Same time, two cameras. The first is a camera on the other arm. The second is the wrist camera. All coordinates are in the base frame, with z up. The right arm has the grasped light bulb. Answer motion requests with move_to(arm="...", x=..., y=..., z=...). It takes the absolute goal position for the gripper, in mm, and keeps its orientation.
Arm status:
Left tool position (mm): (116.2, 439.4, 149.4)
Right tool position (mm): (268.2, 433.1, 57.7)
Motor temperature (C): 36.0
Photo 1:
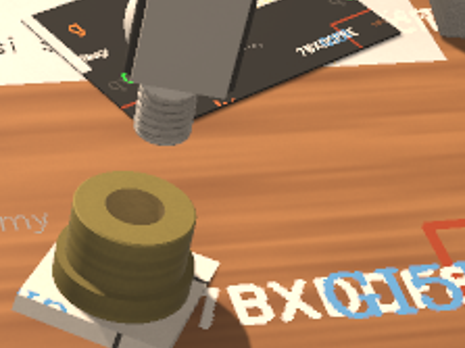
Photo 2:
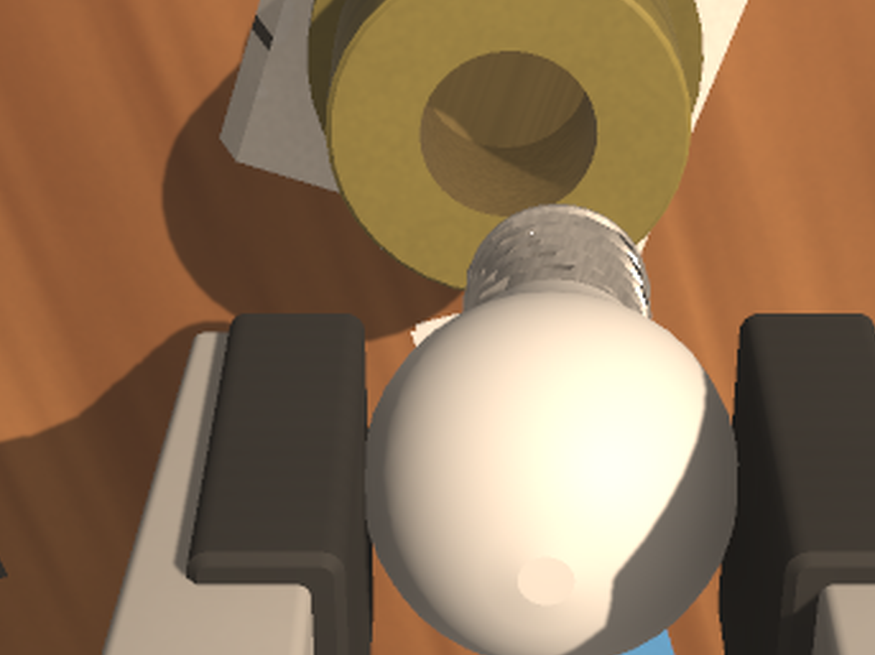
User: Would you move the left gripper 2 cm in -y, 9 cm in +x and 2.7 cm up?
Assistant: move_to(arm="left", x=206.2, y=419.4, z=176.4)
